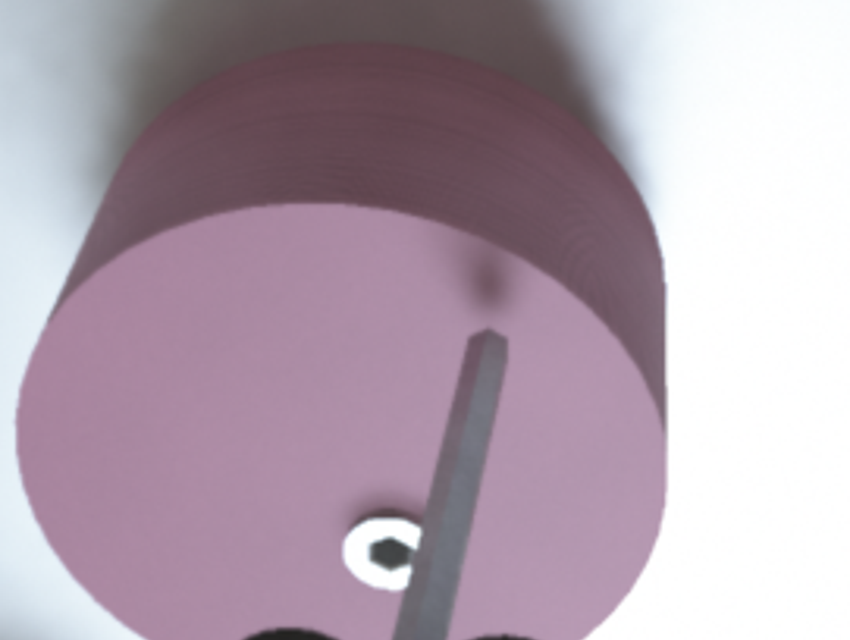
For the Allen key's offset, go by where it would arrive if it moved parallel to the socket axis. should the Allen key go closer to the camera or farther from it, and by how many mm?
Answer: farther from the camera, 28 mm
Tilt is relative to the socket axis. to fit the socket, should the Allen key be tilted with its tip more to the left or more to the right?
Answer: left
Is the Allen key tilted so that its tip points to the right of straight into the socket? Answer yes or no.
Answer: yes
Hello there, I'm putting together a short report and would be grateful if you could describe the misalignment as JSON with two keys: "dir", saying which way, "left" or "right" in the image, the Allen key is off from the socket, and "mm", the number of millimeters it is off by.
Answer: {"dir": "right", "mm": 6}
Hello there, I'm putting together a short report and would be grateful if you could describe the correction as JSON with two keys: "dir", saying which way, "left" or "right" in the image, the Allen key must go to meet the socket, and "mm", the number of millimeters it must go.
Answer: {"dir": "left", "mm": 6}
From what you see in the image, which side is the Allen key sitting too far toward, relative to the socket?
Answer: The right
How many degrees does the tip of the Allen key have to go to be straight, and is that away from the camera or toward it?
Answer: 2°, toward the camera
